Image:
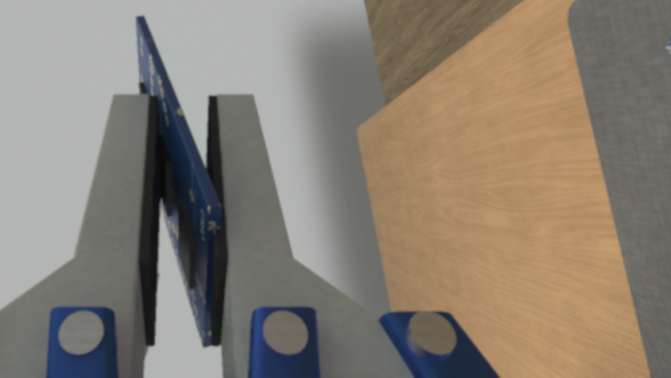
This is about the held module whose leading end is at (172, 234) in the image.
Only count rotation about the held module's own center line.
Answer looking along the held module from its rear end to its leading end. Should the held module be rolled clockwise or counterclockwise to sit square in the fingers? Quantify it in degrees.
Clockwise, 15°

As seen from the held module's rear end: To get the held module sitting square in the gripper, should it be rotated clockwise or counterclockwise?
Clockwise

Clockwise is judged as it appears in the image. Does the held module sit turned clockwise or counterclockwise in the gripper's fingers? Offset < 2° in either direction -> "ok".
Counterclockwise
